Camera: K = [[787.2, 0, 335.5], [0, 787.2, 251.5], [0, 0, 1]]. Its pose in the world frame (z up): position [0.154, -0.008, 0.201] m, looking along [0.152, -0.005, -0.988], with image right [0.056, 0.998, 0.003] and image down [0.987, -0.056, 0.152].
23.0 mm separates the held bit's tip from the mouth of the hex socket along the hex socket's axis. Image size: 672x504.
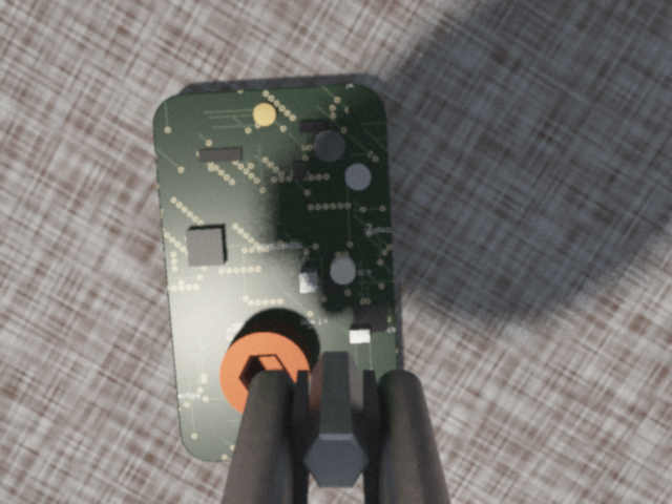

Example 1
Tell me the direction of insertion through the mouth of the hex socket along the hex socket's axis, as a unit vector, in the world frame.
[0.00, 0.00, -1.00]
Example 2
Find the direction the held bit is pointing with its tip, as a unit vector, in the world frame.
[-0.01, 0.00, -1.00]
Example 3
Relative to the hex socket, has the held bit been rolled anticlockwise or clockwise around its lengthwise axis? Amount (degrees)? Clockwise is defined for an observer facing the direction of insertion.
3° clockwise
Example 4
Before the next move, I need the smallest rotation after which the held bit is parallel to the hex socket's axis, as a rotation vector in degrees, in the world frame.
[0, 0, 0]
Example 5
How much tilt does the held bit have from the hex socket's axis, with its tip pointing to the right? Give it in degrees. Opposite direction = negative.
0
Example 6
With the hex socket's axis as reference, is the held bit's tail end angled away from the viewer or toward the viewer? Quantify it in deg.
1° away
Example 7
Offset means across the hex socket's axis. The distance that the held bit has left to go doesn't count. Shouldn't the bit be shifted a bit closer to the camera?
No
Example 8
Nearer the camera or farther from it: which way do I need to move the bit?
Farther from it.
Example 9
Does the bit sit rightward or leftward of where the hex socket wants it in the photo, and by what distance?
Rightward, 15.0 mm
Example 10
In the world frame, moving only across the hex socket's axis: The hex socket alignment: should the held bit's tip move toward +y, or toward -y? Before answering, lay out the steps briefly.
Move to the right ≈ -15.0 mm, along [0.20, 0.98, 0.00]
Move away from the viewer ≈ 10.9 mm, along [0.98, -0.20, 0.00]
y: -15.0 × 0.98 + 10.9 × -0.2 = -16.9 mm
Answer: -y
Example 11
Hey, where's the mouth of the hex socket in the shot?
(264, 376)
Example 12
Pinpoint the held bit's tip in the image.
(336, 370)
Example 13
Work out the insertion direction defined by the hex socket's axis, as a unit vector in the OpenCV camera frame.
[0.00, -0.15, 0.99]
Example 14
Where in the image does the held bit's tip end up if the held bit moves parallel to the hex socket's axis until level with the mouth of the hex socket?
(335, 340)
